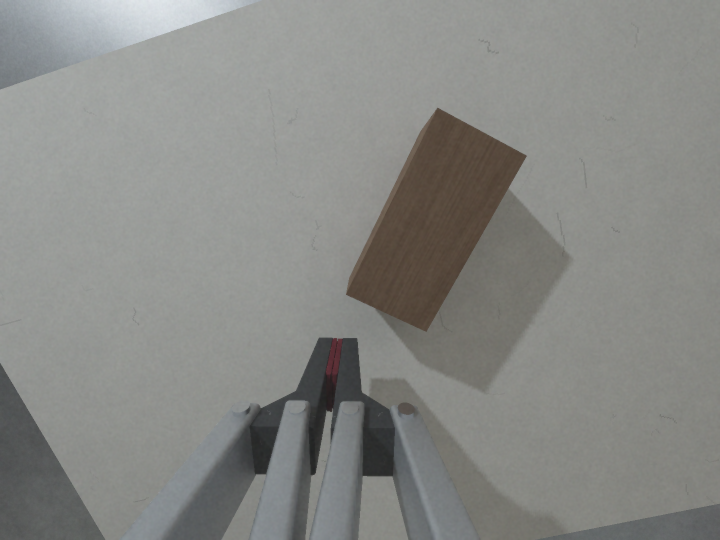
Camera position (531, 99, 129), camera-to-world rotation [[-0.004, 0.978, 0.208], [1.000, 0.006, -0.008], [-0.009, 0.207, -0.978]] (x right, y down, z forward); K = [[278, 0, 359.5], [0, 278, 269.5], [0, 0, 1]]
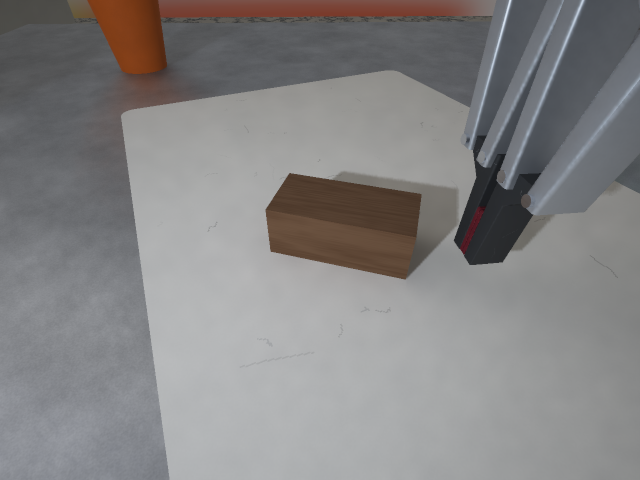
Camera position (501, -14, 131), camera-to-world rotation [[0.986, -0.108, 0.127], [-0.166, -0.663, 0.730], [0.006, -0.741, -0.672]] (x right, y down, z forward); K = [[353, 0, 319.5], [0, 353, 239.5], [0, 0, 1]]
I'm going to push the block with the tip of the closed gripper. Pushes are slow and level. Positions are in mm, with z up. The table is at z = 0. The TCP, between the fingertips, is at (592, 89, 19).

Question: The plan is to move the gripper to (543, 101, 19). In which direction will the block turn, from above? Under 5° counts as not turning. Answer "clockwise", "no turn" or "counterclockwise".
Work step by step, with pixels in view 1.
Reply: The push goes from (338, 354) to (368, 240).
In view 1, it goes mostly up.
The center of mass is at (423, 226).
The push's line passes left of the center of mass.
Pushing up, left of the center of mass, turns it clockwise.
Answer: clockwise
